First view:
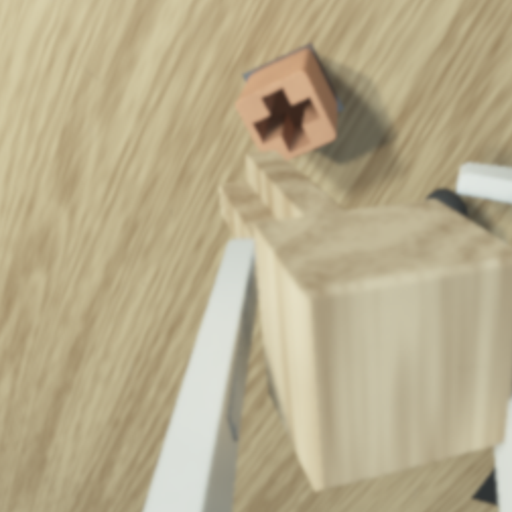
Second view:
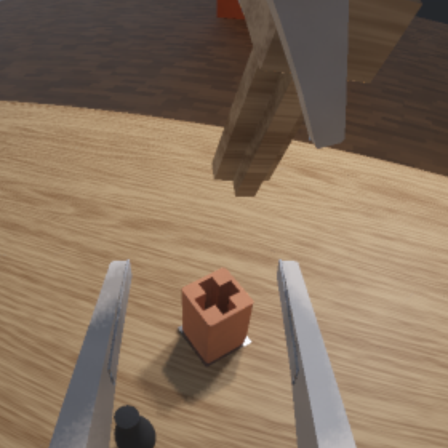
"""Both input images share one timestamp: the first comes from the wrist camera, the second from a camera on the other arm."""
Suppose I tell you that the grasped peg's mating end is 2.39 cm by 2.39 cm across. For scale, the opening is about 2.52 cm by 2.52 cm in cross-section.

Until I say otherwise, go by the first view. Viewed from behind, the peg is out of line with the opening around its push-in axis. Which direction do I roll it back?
Counterclockwise

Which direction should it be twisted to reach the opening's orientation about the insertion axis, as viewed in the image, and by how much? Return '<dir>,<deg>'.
counterclockwise,24

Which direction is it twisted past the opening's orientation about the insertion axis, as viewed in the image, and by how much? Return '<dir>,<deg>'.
clockwise,24

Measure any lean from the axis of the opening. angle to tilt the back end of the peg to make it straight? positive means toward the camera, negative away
-12°

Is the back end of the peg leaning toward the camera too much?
Yes

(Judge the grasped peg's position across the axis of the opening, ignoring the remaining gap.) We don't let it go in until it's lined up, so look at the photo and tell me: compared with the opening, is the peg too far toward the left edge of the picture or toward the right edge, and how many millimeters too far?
Toward the left edge, 1.4 mm

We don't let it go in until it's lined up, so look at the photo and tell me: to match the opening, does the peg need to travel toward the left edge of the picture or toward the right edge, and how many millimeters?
Toward the right edge, 1.4 mm

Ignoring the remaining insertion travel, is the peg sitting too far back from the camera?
No.

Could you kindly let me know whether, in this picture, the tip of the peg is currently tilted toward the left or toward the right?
The tip is tilted toward the left.

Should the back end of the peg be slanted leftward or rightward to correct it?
It should be slanted leftward.

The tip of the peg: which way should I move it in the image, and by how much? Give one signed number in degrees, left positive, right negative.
-16°
